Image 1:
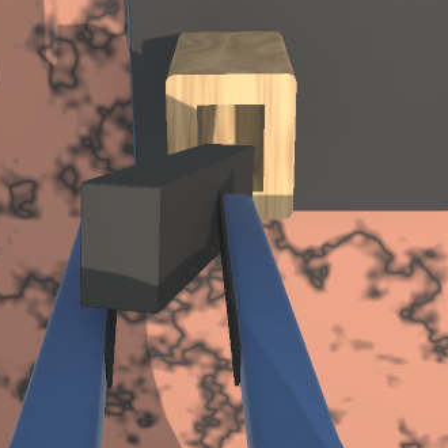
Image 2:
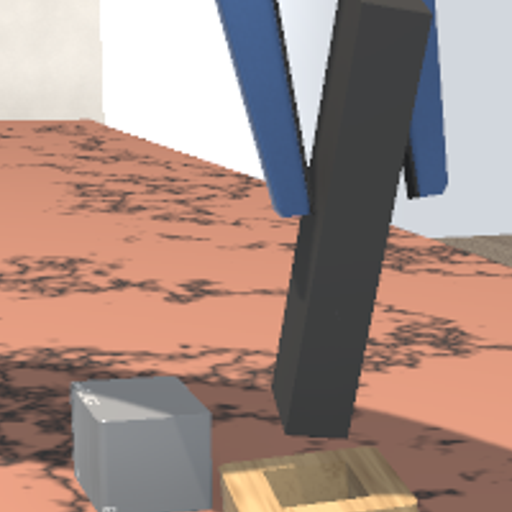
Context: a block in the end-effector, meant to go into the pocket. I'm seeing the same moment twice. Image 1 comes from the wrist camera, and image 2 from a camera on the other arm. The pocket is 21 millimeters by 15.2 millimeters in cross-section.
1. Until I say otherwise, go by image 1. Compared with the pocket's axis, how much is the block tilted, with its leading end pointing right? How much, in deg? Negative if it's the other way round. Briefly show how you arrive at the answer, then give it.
Leading end at (228, 182)
50 mm back along its center line: (167, 218)
If it were straight, that would be at (228, 293)
The difference has a component of 60.1 px left
At about 6.27 px/mm, that's 60.1 / 6.27 = 9.6 mm
Its tail end leans asin(9.6 / 50) = 11° that way, so its leading end points right
=> 11

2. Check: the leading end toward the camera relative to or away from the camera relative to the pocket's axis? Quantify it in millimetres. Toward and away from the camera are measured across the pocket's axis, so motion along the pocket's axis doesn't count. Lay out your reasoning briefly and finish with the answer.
Image 1: leading end at (228, 182), pocket at (230, 149)
Image 2: leading end at (308, 414), pocket at (314, 483)
Let g be the gap along the axis, d the offset away from image 1's camera, and s the offset to the right in image 1
s ≈ -0.5 mm
In image 1 it looks 7.3 mm out along the axis: 0.32 g + 0.95 d = 7.3
In image 2 it looks 12.1 mm out along the axis: 0.95 g + 0.32 d - 0.05 s = 12.1
Solving: g = 11.4 mm, d = 3.8 mm
=> Away, 3.8 mm

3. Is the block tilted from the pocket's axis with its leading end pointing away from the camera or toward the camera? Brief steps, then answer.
Leading end at (228, 182)
50 mm back along its center line: (167, 218)
If it were straight, that would be at (228, 293)
The difference has a component of 68.3 px toward the camera
At about 5.66 px/mm, that's 68.3 / 5.66 = 12.1 mm
Its tail end leans asin(12.1 / 50) = 14° that way, so its leading end points away from the camera
=> Away

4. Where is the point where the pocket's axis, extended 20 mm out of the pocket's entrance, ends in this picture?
(231, 180)

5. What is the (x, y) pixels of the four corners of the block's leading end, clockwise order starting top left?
(205, 143), (254, 145), (251, 222), (203, 218)

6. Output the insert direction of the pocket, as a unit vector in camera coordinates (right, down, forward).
[0.06, -0.36, 0.93]

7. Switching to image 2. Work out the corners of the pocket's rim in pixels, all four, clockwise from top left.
(261, 470), (345, 460), (370, 496), (281, 508)

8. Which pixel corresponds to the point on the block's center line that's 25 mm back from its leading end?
(332, 283)

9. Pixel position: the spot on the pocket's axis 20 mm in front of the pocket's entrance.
(305, 372)

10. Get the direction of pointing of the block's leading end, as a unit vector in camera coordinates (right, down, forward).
[-0.24, 0.84, 0.48]

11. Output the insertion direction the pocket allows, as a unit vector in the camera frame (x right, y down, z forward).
[0.02, 0.94, 0.34]

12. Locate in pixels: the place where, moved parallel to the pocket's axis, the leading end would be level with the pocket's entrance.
(313, 476)

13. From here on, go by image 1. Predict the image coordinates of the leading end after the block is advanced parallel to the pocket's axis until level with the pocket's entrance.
(228, 165)

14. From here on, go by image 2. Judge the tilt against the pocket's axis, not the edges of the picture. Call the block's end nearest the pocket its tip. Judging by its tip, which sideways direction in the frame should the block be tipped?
Right
